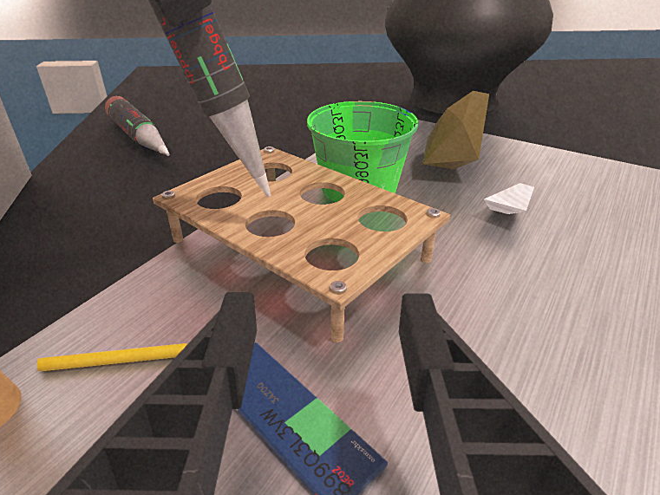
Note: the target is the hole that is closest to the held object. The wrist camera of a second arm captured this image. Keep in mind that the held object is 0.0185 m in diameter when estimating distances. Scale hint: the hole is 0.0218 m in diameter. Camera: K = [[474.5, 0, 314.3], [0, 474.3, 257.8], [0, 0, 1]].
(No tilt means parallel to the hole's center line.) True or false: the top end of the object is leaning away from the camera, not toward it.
True
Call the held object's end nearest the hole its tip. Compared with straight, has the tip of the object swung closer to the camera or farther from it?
closer
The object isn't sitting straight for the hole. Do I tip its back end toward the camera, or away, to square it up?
Toward
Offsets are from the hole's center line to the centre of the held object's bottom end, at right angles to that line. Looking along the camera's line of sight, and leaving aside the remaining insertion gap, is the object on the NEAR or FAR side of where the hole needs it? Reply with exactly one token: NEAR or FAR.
NEAR
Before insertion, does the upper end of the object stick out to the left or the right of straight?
left
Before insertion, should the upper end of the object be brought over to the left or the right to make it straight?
right
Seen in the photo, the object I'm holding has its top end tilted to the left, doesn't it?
Yes
